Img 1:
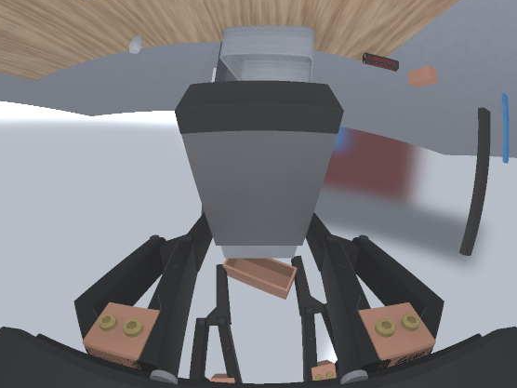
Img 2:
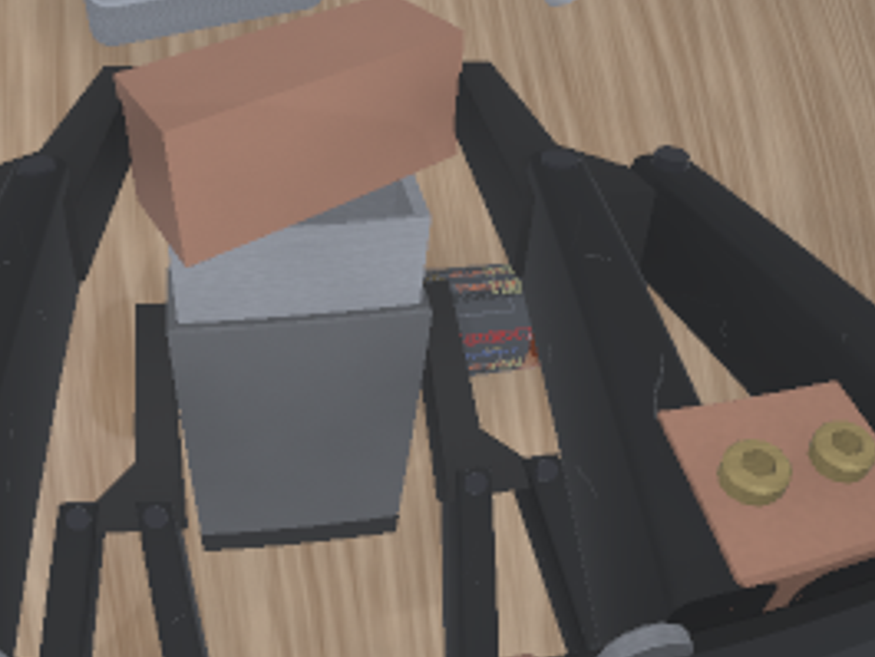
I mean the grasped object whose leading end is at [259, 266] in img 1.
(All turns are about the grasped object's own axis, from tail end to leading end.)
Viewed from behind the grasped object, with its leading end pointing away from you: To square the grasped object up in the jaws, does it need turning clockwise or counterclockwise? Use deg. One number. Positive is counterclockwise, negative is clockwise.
-31
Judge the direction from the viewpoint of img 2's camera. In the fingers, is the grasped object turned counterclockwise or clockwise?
counterclockwise
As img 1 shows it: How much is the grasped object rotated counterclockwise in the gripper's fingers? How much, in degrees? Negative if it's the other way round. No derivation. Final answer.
-31
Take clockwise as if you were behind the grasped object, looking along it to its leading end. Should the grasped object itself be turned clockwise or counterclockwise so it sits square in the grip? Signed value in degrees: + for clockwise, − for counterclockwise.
31
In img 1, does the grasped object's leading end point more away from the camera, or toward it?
toward
